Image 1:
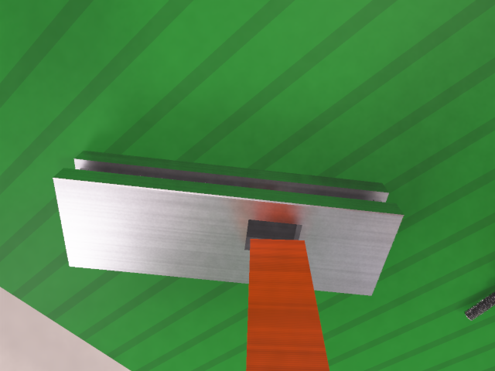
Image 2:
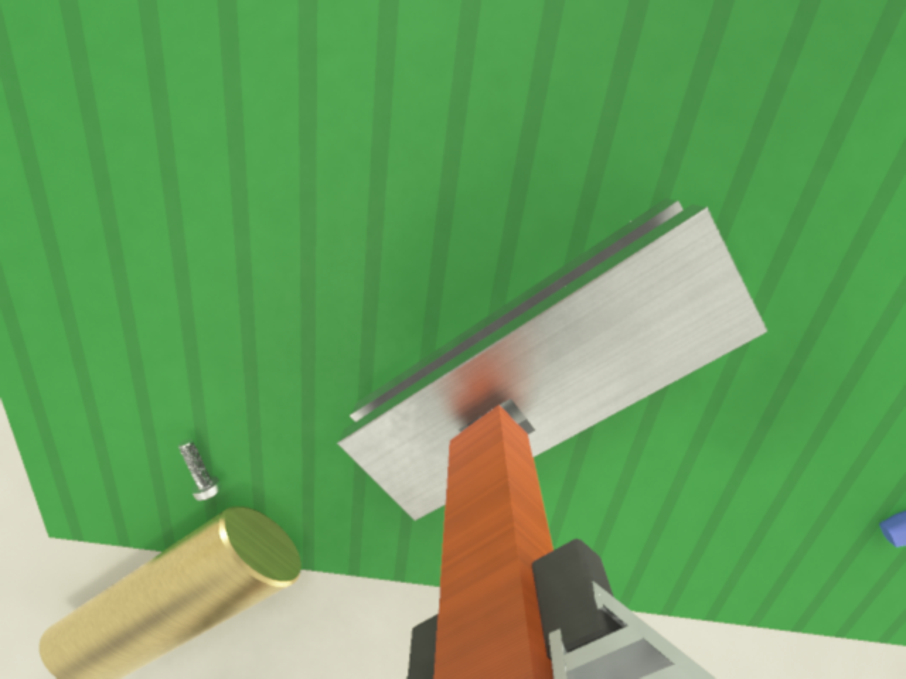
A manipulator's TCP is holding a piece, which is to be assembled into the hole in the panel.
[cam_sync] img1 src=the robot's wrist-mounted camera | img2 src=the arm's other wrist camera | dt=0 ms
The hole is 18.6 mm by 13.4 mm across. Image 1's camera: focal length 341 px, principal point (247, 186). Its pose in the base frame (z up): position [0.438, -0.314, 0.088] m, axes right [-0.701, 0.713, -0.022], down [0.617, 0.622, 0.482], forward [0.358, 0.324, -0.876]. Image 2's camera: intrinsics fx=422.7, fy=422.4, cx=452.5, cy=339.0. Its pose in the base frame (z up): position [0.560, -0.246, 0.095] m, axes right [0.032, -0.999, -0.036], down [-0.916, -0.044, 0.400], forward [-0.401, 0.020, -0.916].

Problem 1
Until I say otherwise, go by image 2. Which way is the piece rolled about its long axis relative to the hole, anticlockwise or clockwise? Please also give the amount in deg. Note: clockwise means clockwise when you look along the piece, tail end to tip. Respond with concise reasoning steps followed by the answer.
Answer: Across its tip, its midline runs from (464, 454) to (513, 420)
Matched to the hole, that would run from (462, 452) to (515, 422)
So it's rolled about 5° anticlockwise
=> Anticlockwise, 5°
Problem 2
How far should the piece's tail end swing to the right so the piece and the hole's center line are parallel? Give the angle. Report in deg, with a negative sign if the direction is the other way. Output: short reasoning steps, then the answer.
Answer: Tip at (488, 437)
50 mm back along its center line: (501, 614)
If it were straight, that would be at (500, 614)
The difference has a component of 1.2 px to the right
At about 5.8 px/mm, that's 1.2 / 5.8 = 0.2 mm
Its tail end leans asin(0.2 / 50) = 0° that way
=> 0
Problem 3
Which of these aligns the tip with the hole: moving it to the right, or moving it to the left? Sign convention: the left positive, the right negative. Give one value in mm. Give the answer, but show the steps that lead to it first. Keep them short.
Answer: Tip at (488, 437), hole at (496, 430)
Gap along the axis ≈ 5.6 mm
Pushed straight in, it lands at (487, 425)
Its miss has a component of 8.9 px to the left
Scale that way ≈ 3.41 px/mm
Offset = 8.9 / 3.41 = 2.6 mm
=> -2.6
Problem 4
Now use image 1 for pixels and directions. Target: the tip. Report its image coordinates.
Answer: (276, 254)
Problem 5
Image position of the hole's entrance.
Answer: (272, 237)
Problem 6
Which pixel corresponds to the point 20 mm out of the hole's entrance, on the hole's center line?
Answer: (275, 278)
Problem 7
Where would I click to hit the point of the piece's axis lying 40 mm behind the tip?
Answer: (284, 364)
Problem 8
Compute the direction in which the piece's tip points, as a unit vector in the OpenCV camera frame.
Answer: [0.03, -0.48, 0.88]
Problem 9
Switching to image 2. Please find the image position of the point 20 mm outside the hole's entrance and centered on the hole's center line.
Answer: (501, 477)
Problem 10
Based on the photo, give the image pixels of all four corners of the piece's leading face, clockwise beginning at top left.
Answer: (449, 440), (498, 405), (528, 434), (478, 468)
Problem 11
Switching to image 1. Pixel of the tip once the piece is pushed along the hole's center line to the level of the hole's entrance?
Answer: (275, 244)
